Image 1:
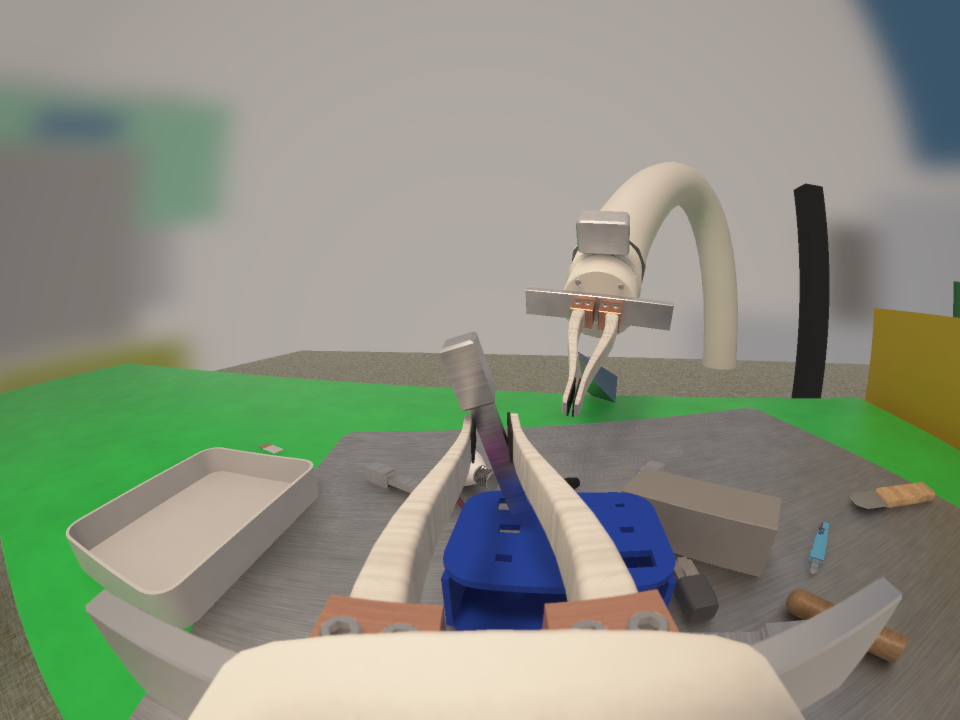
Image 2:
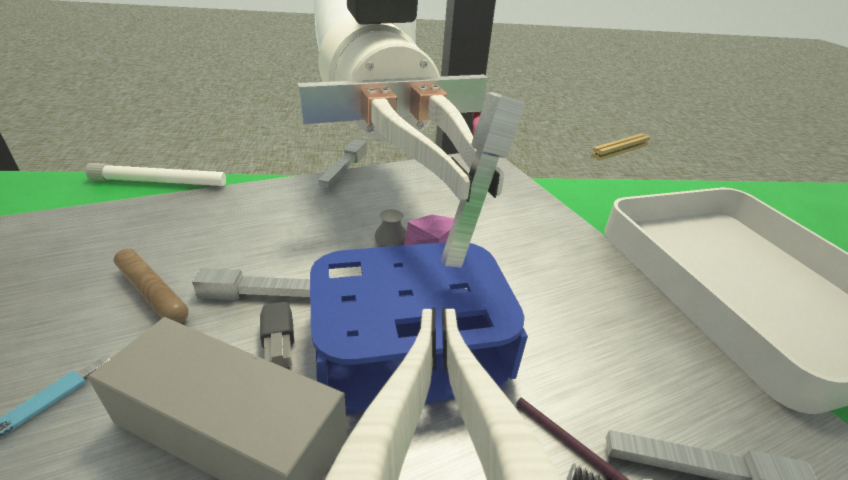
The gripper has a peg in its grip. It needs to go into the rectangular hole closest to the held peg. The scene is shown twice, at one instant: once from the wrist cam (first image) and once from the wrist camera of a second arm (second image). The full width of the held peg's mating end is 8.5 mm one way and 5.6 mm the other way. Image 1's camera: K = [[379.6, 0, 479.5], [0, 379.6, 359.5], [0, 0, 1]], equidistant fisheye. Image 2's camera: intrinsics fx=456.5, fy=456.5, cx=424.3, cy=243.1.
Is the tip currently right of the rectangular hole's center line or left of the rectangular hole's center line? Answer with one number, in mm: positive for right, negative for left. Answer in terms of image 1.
4.8

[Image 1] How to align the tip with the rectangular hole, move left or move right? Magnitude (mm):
left, 4.8 mm

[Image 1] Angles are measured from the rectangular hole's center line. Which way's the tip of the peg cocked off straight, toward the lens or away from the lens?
Away

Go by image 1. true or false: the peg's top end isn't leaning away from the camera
true

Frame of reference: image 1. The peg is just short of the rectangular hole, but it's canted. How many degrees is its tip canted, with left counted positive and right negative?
-16°

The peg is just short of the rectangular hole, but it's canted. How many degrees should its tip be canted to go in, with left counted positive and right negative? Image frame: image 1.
+16°

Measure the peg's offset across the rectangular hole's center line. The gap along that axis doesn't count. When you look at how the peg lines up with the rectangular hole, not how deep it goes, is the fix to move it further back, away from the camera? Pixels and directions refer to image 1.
Yes

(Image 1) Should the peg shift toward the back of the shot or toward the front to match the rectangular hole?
Toward the back
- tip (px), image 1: (520, 508)
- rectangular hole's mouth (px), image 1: (509, 528)
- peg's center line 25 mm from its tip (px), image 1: (503, 462)
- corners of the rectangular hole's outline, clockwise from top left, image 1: (499, 523), (520, 524), (519, 533), (498, 531)
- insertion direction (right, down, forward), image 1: [0.03, 0.99, 0.17]
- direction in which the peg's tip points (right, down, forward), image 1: [0.32, 0.90, 0.30]
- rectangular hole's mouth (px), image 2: (460, 288)
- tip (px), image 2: (451, 263)
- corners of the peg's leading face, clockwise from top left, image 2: (440, 260), (456, 262), (461, 267), (444, 265)
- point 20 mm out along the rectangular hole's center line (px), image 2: (464, 254)
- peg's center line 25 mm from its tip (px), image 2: (467, 214)
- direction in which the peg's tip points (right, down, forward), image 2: [-0.28, 0.90, 0.34]
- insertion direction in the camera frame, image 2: [-0.06, 0.81, 0.58]
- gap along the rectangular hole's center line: 13.0 mm
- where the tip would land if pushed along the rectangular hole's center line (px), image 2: (448, 285)
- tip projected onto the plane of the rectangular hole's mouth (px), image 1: (520, 532)
